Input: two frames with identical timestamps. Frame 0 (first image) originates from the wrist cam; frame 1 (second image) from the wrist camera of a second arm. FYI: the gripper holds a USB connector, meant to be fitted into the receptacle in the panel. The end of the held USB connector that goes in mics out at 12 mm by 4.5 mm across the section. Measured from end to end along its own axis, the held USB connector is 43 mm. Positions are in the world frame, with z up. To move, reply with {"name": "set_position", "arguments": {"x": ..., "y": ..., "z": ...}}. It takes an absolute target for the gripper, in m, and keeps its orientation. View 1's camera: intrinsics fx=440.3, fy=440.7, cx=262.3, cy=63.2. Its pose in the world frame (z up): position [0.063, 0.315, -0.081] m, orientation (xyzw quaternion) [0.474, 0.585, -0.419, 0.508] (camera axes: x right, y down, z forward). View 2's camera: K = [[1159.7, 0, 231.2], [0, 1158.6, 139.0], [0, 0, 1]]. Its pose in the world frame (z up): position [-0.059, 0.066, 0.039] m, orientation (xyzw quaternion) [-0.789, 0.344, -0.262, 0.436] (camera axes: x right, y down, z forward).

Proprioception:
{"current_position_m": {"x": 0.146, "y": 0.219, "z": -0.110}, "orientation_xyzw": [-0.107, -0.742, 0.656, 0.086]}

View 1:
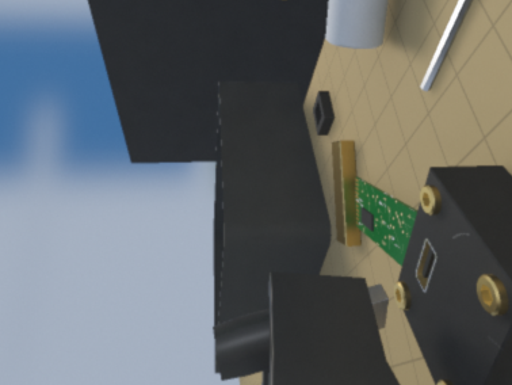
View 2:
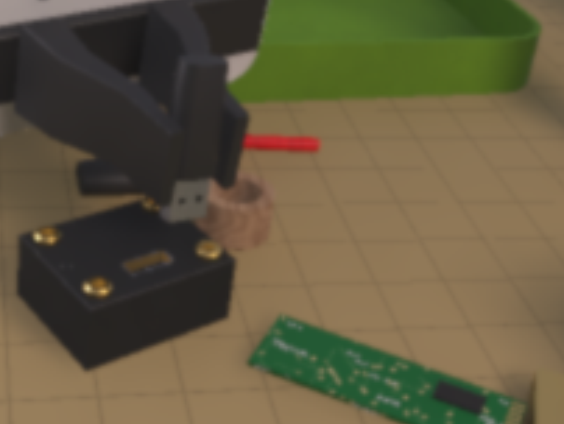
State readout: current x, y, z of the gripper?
{"x": 0.146, "y": 0.219, "z": -0.110}
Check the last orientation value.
[-0.107, -0.742, 0.656, 0.086]
